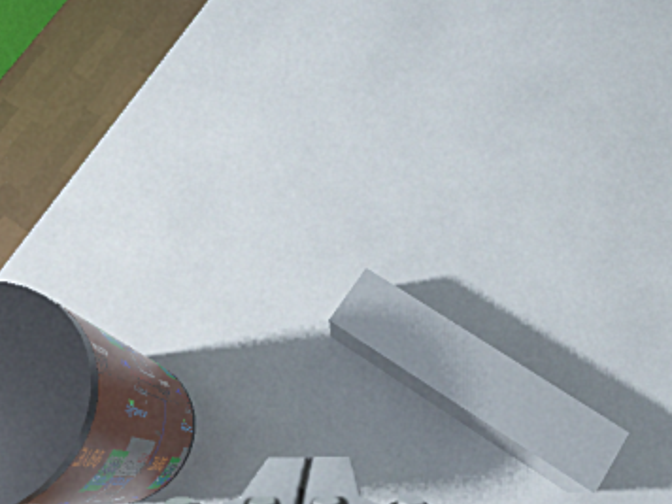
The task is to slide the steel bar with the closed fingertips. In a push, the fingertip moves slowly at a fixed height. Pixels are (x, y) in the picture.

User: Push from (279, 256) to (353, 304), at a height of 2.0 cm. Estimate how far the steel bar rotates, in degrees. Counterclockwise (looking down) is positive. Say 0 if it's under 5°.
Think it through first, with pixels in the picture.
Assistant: In the picture, it goes mostly right.
The center of mass is at (467, 380).
The push's line passes through the center of mass.
Pushing right, through the center of mass, slides it with almost no turn.
Answer: 0
